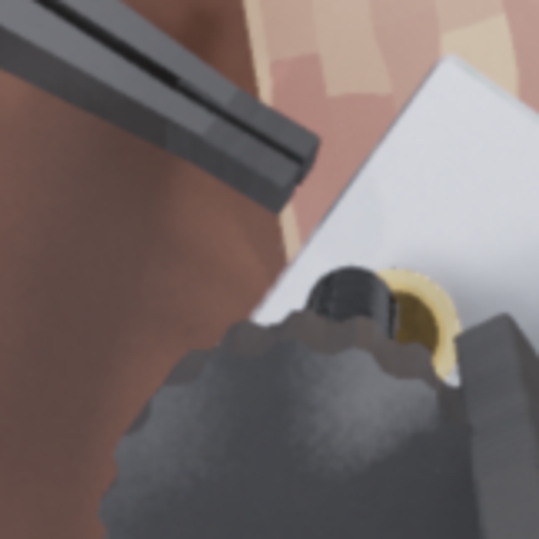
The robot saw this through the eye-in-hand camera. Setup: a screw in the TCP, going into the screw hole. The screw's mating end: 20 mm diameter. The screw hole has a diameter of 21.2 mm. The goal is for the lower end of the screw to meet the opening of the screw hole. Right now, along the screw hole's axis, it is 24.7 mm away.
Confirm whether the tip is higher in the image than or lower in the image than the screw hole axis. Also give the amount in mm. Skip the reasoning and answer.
Higher, 8 mm
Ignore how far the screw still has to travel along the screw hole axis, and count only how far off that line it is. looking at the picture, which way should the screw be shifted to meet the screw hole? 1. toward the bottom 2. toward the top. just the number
1
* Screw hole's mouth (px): (393, 335)
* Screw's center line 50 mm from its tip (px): (335, 380)
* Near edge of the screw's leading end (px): (391, 296)
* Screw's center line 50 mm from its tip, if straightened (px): (266, 324)
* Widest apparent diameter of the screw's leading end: 84 px
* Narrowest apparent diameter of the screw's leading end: 81 px
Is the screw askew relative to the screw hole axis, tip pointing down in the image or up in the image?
Up
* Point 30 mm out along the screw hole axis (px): (356, 346)
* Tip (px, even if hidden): (351, 308)
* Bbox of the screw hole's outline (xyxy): [350, 290, 437, 380]
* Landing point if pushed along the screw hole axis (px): (382, 302)
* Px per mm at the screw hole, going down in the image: 4.3
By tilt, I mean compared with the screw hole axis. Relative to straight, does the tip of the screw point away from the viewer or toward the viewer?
away
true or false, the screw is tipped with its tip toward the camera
false
